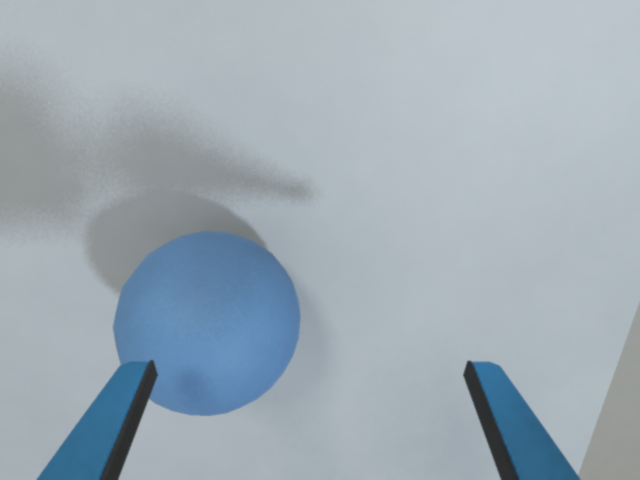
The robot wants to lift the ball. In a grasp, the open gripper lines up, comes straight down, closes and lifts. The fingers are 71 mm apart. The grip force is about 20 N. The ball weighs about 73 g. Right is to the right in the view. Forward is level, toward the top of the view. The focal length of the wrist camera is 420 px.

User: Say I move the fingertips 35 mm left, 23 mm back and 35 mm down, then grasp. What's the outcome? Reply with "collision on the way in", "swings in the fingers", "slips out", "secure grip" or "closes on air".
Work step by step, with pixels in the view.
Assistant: Open fingertips: (96, 328) and (313, 328)
Their height above the table: 38 mm
Way in: clear.
The fingers overlap it by 23 mm from their tips.
Width at the pads: 58 mm
Once gripped, the pads press on it about 10° from head-on.
Weight: about 73 g
Center of mass: (211, 319), 4 mm horizontally from the middle of where it's gripped
The pads can hold that.
Answer: secure grip
